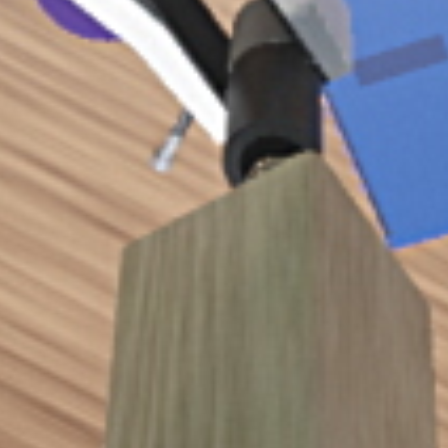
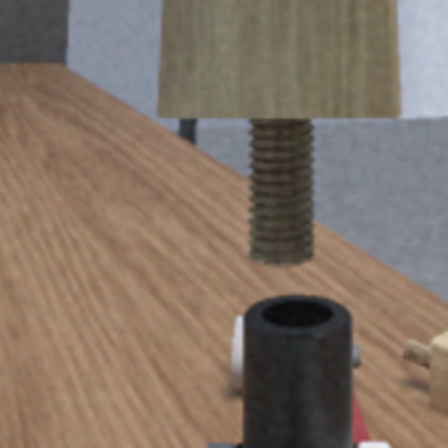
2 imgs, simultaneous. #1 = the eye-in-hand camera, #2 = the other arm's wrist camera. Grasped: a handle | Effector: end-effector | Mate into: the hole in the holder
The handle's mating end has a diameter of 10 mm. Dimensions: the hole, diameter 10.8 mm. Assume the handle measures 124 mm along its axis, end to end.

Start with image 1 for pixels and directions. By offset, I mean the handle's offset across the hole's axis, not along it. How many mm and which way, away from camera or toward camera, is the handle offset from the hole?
3 mm toward the camera.

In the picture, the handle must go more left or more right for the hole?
More left

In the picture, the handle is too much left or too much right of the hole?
Too much right

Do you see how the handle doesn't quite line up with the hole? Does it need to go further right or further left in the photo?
It needs to go further left.
